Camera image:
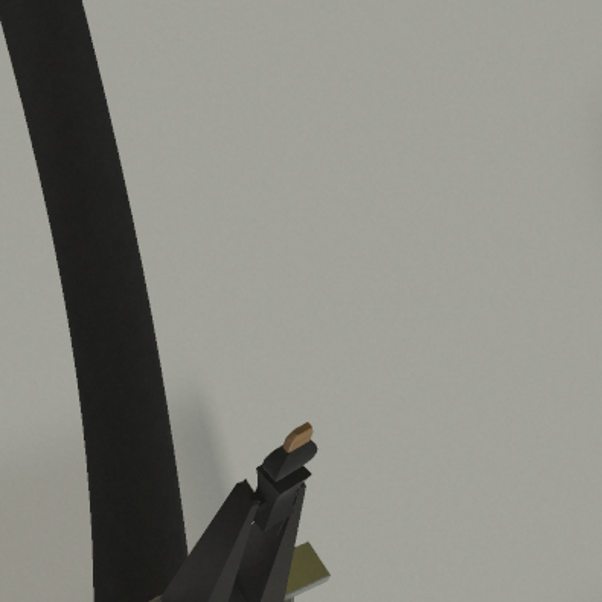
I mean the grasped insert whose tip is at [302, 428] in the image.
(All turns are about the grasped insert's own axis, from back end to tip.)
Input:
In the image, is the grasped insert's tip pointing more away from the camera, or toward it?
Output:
Toward
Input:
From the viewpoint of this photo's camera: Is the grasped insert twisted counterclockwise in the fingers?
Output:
Yes
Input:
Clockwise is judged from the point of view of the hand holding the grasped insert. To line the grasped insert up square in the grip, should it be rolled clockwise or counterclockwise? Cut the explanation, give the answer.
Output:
Counterclockwise
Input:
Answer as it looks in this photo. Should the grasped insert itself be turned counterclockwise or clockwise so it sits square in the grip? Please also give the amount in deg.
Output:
11° clockwise
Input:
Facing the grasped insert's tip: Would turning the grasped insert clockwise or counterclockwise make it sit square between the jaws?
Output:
Clockwise
